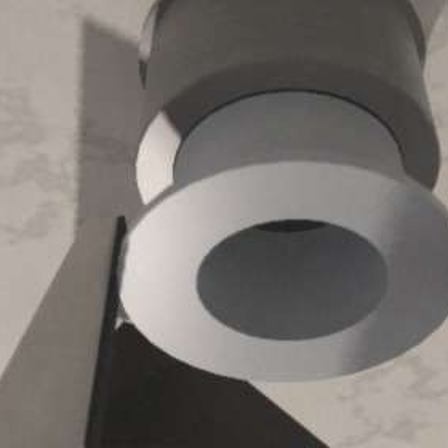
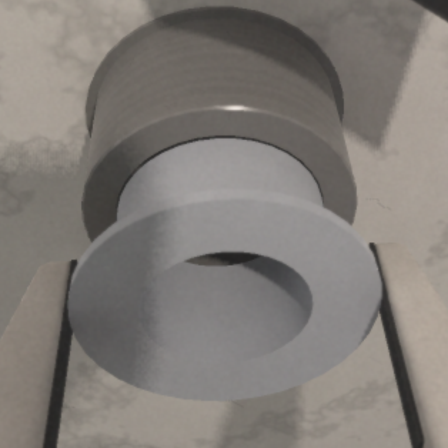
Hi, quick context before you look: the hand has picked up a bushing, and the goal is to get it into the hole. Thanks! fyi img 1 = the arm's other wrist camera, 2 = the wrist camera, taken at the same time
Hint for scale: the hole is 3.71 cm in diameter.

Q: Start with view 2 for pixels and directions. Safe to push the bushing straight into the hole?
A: Yes. It's lined up and straight, so push it straight in.
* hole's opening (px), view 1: (288, 174)
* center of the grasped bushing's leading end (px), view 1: (288, 176)
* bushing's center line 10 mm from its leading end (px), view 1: (290, 228)
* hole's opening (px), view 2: (220, 213)
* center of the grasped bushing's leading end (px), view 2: (220, 215)
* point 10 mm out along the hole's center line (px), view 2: (222, 259)
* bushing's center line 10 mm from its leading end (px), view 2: (223, 261)
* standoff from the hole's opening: 0.4 mm
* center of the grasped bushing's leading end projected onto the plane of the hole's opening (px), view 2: (220, 213)
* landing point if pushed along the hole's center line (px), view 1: (288, 174)
